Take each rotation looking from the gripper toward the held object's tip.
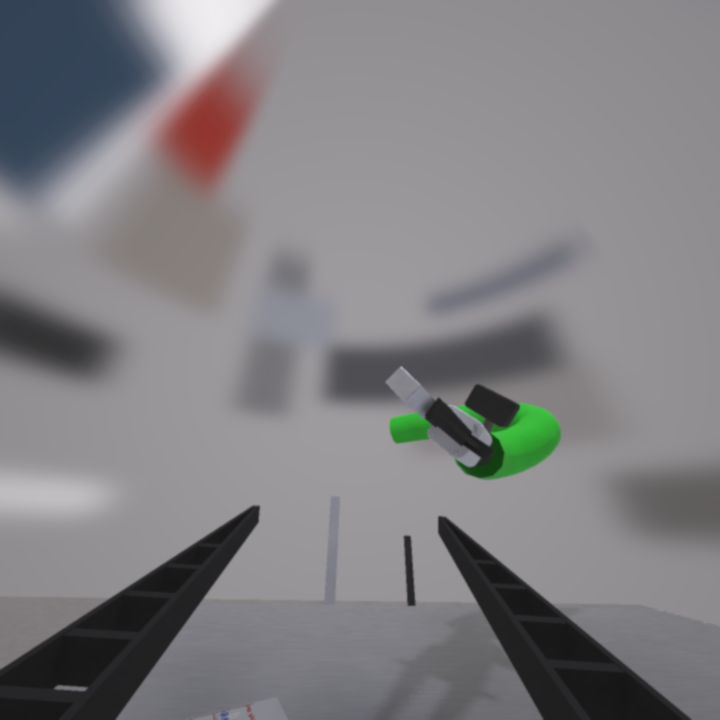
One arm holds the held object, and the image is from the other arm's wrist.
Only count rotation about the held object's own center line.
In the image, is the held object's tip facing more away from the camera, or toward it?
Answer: Toward
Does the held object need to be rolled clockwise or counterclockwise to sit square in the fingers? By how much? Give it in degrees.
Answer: Clockwise, 10°
